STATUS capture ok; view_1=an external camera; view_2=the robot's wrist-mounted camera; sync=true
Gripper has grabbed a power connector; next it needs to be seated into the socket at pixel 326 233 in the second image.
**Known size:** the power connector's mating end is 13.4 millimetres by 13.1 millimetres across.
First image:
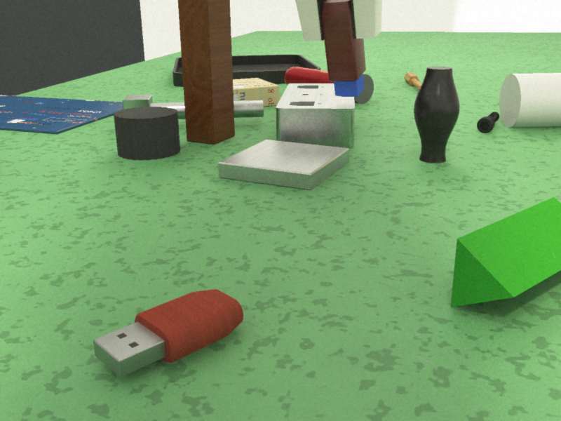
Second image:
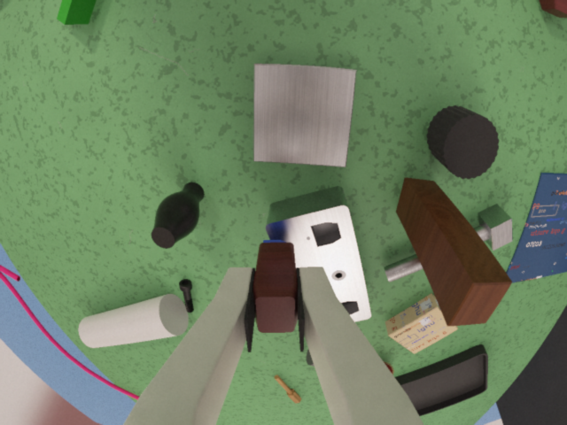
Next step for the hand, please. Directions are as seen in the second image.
Tilt the power connector's back end 4 degrees left and 11 degrees to the far side, pivoting on its tip. Twist it 17 degrees counterclockwise, as seen from its back end. Shift the power connector 25 mm right and 7 mm to the near side. Then slide it straight in.
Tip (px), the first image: (349, 92)
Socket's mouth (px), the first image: (302, 103)
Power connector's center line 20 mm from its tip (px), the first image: (345, 56)
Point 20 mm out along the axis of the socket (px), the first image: (302, 66)
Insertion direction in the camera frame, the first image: [0.01, 0.94, 0.34]
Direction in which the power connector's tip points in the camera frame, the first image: [0.14, 0.87, 0.47]
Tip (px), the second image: (277, 251)
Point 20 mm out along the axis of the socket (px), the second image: (329, 259)
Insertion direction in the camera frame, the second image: [0.06, -0.51, 0.86]
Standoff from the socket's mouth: 6 mm
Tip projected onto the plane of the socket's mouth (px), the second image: (278, 244)
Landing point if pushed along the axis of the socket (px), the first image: (348, 104)
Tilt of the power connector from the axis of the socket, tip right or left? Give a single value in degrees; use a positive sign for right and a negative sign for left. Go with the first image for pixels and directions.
7
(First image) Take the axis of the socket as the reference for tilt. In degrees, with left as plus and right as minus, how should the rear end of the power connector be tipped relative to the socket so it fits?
-7°
